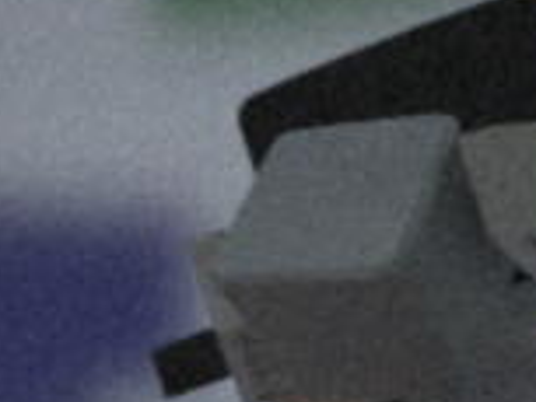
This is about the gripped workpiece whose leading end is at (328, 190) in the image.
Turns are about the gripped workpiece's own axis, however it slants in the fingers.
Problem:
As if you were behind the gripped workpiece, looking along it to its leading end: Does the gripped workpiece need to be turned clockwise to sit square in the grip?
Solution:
yes
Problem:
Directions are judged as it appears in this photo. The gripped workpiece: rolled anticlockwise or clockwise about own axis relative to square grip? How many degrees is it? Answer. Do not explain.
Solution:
clockwise, 22°
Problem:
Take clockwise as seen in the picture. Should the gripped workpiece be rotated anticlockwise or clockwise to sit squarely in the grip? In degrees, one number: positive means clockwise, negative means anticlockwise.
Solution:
-22
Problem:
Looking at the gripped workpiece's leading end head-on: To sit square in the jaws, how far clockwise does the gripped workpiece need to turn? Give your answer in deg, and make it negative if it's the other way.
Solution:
-22
